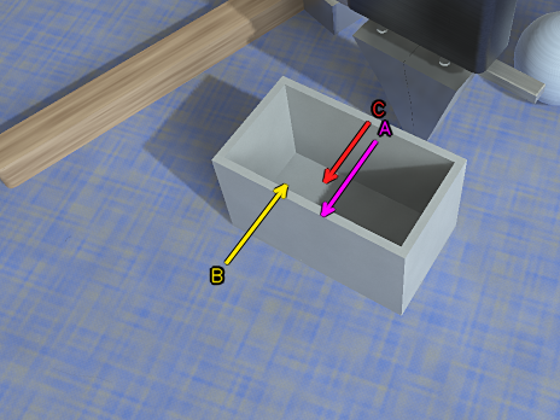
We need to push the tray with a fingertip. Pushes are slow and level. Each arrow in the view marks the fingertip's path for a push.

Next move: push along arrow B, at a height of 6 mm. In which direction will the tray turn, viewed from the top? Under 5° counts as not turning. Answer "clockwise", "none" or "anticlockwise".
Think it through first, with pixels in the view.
The push goes from [226, 262] to [285, 186].
In the view, it goes mostly up.
The center of mass is at [342, 200]. Projected to the push's height, it's at [343, 219].
The push's line passes left of the center of mass.
Pushing up, left of the center of mass, turns it clockwise.
Answer: clockwise
